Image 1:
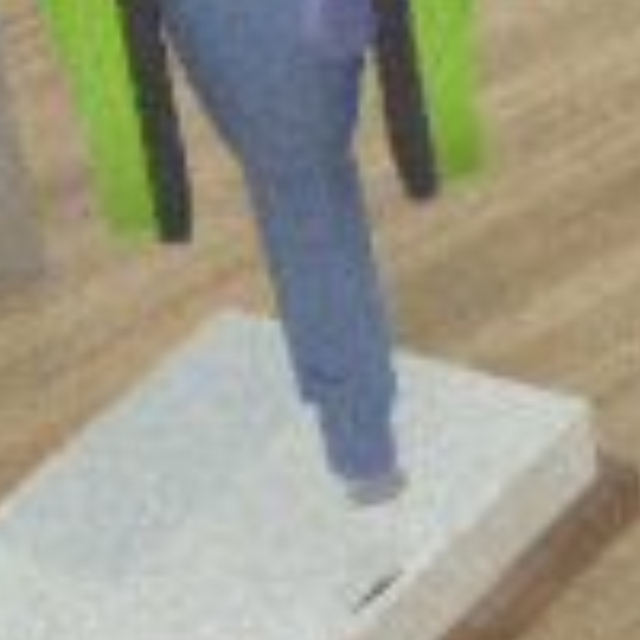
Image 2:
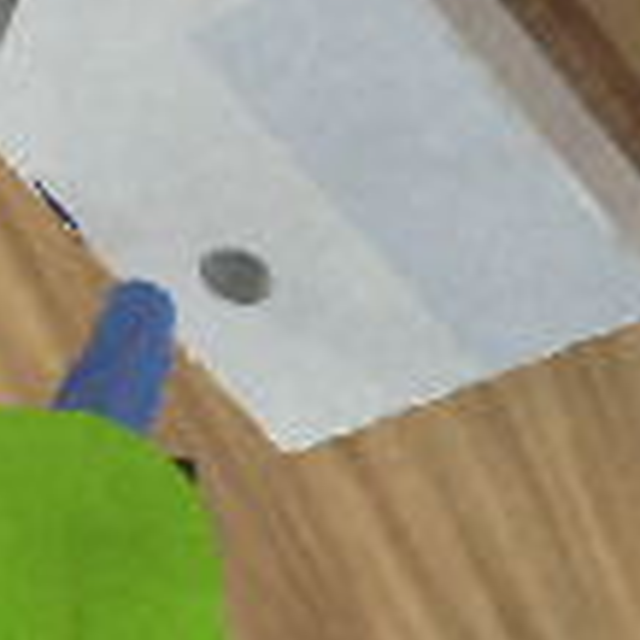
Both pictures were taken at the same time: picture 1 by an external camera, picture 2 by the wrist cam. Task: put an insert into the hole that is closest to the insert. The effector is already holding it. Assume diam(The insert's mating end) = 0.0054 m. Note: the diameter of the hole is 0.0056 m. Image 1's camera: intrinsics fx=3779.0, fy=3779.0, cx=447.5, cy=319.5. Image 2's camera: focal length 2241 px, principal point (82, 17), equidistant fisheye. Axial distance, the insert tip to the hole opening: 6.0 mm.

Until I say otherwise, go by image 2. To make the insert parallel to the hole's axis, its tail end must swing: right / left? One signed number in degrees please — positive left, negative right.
2
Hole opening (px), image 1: (373, 484)
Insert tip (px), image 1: (363, 461)
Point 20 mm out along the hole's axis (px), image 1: (337, 267)
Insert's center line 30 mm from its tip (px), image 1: (287, 113)
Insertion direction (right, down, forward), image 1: [0.12, 0.83, 0.54]
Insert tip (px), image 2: (141, 306)
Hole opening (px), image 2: (235, 276)
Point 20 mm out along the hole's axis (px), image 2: (156, 477)
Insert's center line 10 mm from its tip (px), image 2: (104, 404)
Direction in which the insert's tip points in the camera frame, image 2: [0.27, -0.56, 0.78]
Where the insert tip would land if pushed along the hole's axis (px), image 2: (165, 250)
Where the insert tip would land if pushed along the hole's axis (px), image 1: (374, 525)
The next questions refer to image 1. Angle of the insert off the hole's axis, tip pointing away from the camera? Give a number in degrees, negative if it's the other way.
-2
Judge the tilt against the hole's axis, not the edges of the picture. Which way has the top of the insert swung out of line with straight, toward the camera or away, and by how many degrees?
Away from the camera, 2°
